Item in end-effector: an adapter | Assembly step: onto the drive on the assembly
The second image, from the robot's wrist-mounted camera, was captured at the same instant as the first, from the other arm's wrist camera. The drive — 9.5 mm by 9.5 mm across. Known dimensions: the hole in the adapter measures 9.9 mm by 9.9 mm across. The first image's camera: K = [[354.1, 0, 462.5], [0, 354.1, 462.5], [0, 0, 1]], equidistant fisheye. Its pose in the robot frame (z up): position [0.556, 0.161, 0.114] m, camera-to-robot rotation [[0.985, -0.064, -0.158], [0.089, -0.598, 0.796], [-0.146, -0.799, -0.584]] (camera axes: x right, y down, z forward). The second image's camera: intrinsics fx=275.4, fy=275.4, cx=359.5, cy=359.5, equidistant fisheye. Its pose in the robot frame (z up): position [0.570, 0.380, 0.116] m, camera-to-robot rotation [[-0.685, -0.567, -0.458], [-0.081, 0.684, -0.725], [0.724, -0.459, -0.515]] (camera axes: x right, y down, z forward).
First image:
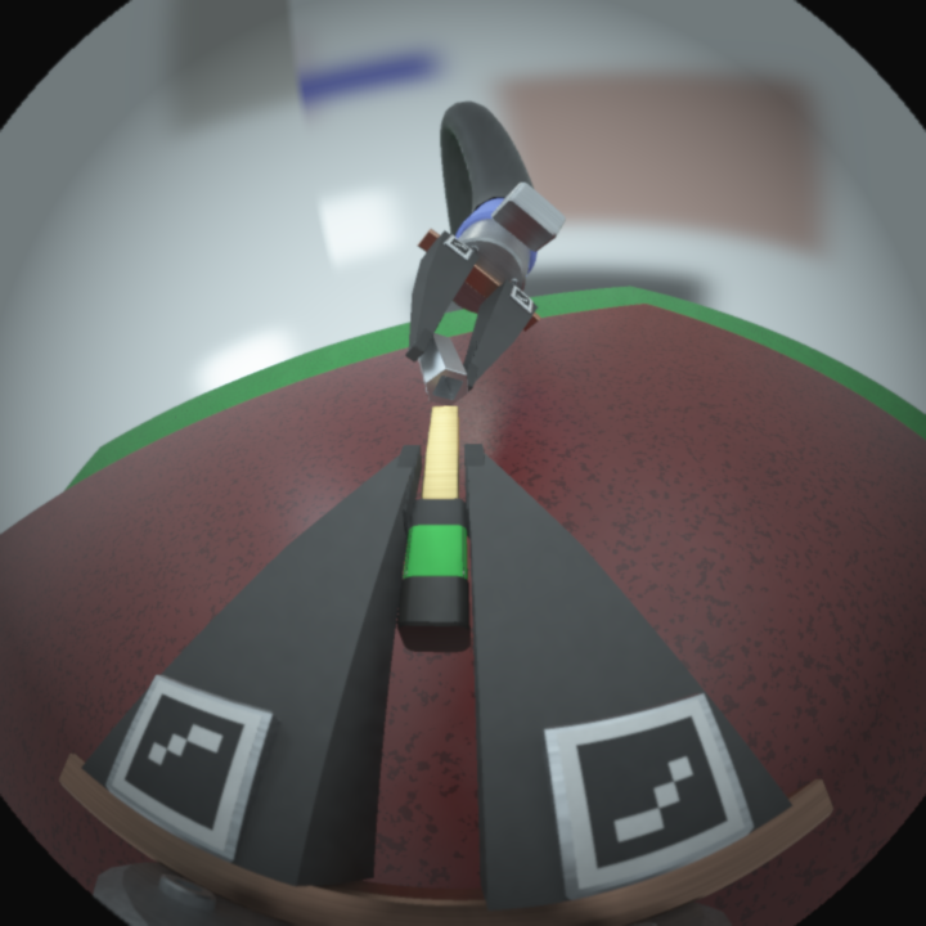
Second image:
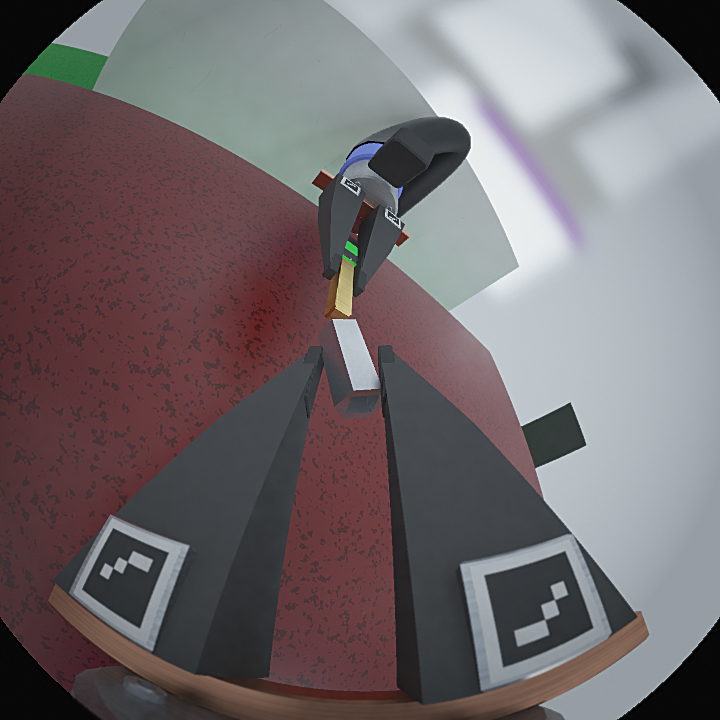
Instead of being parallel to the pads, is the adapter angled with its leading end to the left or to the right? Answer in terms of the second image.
left

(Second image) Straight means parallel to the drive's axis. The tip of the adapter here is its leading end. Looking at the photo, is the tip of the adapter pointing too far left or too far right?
It's pointing too far left.

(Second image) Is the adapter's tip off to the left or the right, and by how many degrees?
The left, 15°

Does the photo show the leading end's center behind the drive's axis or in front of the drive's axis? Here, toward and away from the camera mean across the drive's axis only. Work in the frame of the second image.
in front

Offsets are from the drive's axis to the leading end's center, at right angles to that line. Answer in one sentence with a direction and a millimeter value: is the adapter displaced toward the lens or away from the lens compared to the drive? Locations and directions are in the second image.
It is displaced 4 mm toward the lens.

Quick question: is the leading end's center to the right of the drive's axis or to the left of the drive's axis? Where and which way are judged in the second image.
right

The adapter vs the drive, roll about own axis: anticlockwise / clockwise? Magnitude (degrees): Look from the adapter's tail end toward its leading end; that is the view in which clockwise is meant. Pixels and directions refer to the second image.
anticlockwise, 25°

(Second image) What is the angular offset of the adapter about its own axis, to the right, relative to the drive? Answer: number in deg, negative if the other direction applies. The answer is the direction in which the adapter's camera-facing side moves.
-25

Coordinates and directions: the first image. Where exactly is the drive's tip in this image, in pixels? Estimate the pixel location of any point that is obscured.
[445, 416]

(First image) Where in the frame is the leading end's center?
[447, 388]

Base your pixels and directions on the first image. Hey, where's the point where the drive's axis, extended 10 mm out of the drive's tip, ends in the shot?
[446, 404]

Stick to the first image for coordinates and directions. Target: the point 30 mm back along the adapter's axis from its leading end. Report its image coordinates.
[435, 354]

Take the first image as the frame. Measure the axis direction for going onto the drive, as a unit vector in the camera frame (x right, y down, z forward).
[0.01, 0.59, -0.80]

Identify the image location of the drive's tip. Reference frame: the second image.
[337, 317]

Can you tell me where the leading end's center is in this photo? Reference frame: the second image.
[340, 334]

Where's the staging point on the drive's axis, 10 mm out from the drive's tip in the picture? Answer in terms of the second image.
[336, 331]

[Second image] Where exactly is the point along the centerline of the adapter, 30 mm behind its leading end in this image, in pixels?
[358, 391]

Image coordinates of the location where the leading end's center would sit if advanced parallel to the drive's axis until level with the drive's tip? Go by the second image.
[342, 311]

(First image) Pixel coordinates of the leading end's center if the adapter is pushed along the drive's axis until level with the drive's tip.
[446, 406]

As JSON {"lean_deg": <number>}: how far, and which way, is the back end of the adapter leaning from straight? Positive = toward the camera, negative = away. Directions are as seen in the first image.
{"lean_deg": 8}

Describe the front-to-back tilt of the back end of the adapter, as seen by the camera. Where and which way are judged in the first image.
Leaning toward the camera
